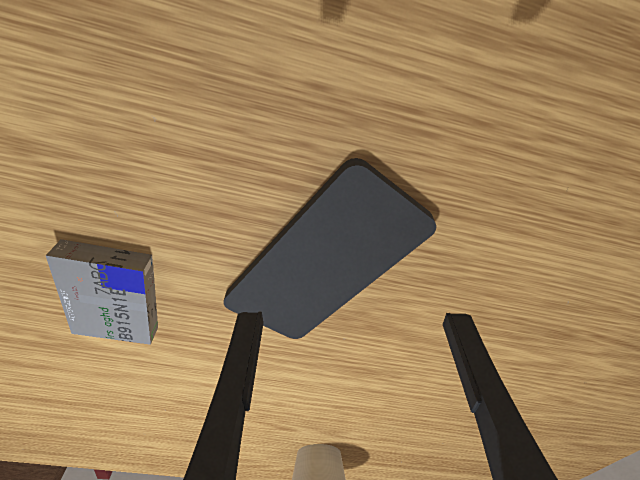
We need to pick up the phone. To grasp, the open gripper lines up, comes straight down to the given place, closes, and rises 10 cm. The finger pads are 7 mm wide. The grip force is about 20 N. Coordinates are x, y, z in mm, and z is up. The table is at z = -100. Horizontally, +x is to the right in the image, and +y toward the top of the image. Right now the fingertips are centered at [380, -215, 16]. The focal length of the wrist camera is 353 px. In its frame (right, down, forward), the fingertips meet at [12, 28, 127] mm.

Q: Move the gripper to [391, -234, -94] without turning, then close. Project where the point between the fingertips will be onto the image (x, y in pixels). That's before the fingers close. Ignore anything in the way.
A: [356, 198]

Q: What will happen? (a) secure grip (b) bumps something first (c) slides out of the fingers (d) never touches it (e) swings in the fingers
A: b
